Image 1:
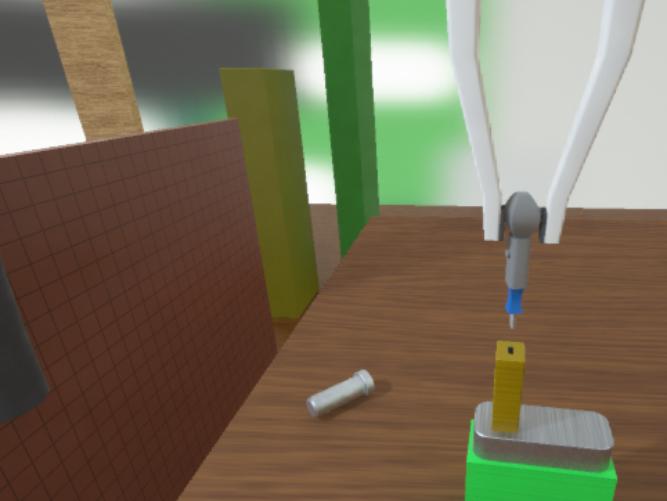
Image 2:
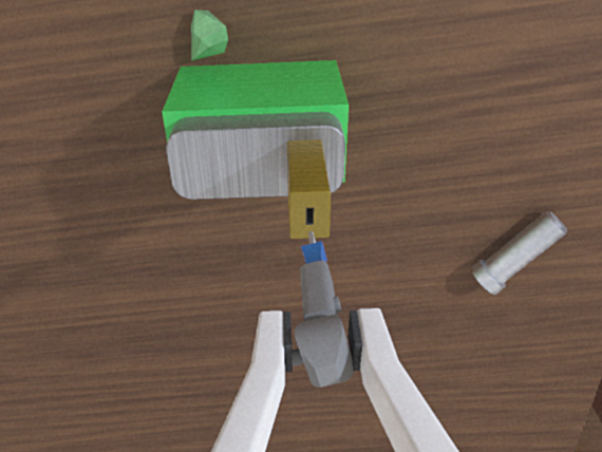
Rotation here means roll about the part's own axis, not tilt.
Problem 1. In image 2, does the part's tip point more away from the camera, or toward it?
Away
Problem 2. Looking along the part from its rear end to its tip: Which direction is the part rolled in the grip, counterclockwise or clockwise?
Counterclockwise
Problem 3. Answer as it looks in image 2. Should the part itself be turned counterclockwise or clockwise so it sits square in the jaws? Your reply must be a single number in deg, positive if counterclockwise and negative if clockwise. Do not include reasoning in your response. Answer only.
-14.4
